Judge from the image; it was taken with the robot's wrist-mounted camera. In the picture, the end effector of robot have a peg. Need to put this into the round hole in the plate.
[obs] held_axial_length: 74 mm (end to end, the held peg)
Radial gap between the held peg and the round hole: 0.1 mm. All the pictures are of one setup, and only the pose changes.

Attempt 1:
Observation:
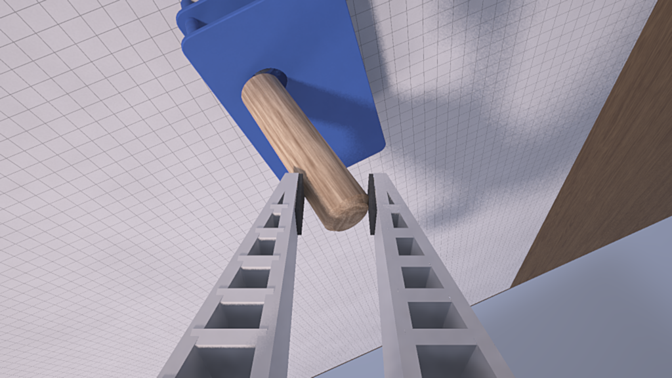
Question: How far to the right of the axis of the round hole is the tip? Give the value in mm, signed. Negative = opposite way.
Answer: -4
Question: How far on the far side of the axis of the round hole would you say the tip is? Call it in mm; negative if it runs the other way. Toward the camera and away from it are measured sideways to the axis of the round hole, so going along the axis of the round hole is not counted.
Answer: -1
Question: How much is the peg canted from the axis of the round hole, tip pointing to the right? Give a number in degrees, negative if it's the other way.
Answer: -10

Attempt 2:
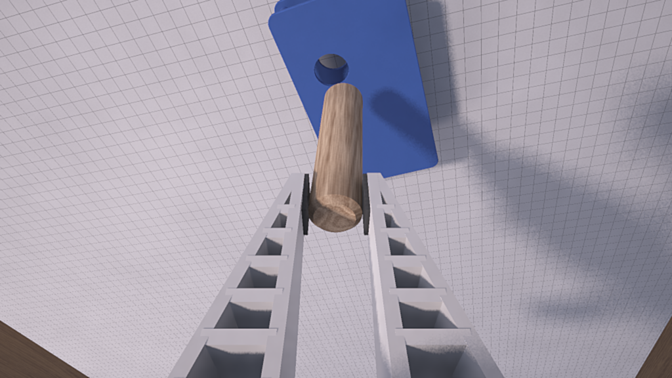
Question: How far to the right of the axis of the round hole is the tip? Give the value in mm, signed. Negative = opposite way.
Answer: 7
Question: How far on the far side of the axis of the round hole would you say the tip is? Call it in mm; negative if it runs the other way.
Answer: 1
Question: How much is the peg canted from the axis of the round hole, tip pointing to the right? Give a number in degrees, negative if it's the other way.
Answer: 1
